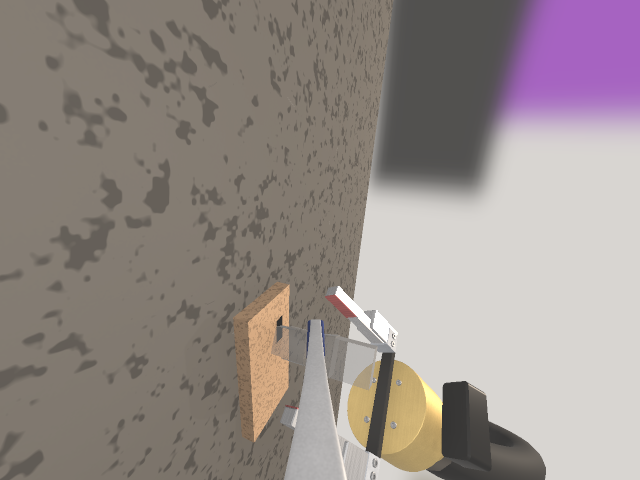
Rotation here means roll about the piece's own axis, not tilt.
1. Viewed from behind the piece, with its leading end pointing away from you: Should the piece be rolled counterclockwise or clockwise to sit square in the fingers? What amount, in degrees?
28.3 degrees counterclockwise
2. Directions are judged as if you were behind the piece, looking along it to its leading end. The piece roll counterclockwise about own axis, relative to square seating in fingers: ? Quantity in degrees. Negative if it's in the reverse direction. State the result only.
-28.3
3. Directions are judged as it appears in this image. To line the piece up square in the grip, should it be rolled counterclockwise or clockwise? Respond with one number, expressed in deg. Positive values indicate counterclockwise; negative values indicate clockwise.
28.3
